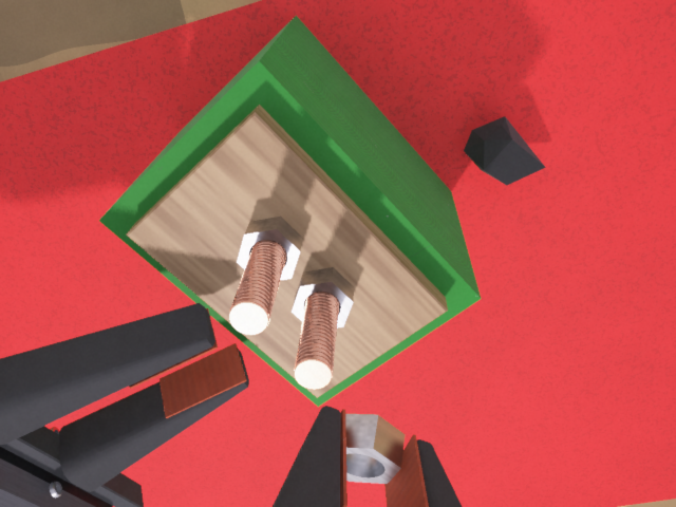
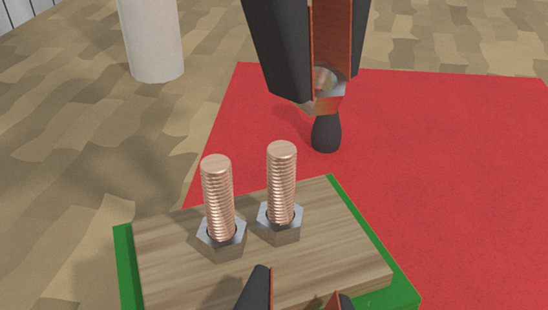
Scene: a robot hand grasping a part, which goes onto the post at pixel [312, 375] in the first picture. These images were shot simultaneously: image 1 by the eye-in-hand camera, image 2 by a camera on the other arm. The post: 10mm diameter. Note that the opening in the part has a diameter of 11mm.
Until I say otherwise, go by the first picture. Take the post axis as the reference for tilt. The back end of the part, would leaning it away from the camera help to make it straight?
No
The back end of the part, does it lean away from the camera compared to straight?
Yes
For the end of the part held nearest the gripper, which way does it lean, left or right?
left
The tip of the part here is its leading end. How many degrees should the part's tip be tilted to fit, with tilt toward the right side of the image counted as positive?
-7°
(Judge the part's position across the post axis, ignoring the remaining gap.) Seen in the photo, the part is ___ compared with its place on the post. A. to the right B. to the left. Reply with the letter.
A
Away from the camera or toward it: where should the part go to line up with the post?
Toward it
